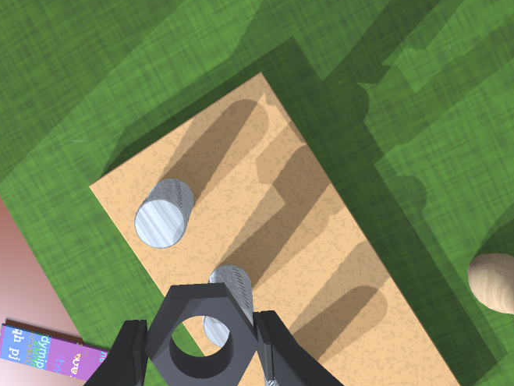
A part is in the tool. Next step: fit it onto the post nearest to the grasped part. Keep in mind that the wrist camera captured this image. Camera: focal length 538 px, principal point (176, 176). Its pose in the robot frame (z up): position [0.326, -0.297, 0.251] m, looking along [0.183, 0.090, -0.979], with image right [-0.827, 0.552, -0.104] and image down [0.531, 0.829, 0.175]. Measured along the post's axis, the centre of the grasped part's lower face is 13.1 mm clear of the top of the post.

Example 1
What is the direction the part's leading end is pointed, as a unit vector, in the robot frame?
[0.13, 0.03, -0.99]

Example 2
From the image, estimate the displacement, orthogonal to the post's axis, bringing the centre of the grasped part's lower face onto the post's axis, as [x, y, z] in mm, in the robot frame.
[-5.5, 9.6, 0.0]

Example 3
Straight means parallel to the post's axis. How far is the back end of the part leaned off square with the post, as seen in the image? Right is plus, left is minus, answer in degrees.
5°

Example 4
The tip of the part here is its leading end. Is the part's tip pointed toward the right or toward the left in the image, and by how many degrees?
Toward the left, 5°

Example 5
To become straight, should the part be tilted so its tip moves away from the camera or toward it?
It should be tilted so its tip moves toward the camera.

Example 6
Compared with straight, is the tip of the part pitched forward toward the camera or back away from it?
The tip is pitched back away from the camera.

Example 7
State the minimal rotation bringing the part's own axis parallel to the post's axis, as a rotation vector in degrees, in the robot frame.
[-2, 7, 0]

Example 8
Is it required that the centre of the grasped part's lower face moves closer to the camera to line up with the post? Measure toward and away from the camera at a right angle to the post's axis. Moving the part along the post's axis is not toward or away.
No

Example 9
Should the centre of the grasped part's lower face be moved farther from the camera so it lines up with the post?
Yes
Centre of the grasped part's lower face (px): (200, 328)
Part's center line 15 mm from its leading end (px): (201, 344)
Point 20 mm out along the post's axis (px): (228, 352)
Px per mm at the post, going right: 2.7
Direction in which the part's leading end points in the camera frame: [0.01, -0.08, 1.00]
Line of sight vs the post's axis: 26°
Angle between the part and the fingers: 0°
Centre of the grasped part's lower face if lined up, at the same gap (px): (228, 342)
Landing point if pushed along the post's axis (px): (202, 312)
